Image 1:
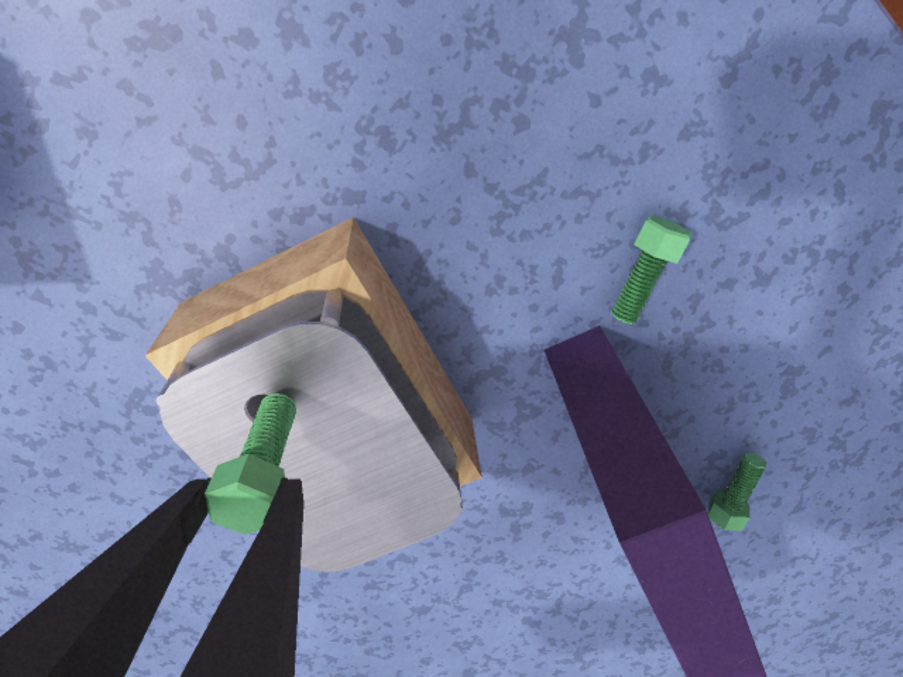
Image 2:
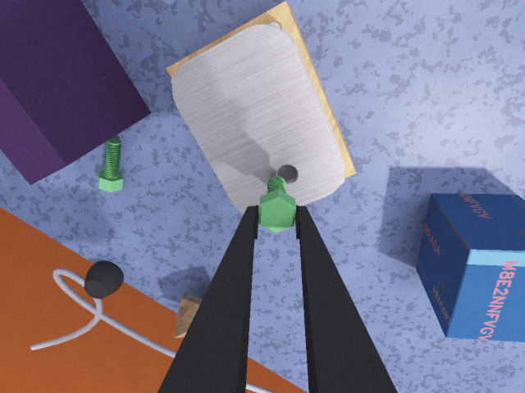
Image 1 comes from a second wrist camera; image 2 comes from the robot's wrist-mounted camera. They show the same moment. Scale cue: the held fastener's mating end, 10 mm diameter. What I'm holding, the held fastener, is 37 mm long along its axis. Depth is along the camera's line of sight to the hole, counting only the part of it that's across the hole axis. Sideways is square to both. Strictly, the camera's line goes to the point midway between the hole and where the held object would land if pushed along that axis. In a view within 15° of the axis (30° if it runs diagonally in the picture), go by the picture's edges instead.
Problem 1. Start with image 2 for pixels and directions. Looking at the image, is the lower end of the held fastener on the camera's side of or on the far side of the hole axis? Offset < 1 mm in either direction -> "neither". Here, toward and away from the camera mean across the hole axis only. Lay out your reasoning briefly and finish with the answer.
Image 2: leading end at [276, 184], hole at [287, 174]
Image 1: leading end at [279, 406], hole at [265, 410]
Let g be the gap along the axis, d the offset away from image 2's camera, and s the offset to the right in image 2
s ≈ -4.6 mm
In image 2 it looks 5.8 mm out along the axis: 0.4 g + 0.92 d + 0.03 s = 5.8
In image 1 it looks -2.0 mm out along the axis: 0.63 g - 0.75 d + 0.19 s = -2.0
Solving: g = 3.9 mm, d = 4.8 mm
=> far side

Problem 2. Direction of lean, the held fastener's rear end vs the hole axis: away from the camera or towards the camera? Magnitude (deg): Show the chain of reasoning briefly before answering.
If it were straight, the held fastener would be seen about 25° from end-on
It's seen about 22° from end-on
Its rear end leans 25 - 22 = 3° towards the camera, so its leading end points away from the camera
=> towards, 3°
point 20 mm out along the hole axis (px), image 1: [250, 458]
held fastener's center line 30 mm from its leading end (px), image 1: [249, 489]
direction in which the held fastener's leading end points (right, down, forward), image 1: [0.00, -0.56, 0.83]
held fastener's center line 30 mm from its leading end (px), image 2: [277, 209]
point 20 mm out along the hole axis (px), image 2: [285, 191]
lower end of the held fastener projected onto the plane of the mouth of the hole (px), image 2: [277, 181]
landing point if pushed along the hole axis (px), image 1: [281, 398]

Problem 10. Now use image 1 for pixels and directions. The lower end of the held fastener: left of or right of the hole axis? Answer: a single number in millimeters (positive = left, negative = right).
-3.4
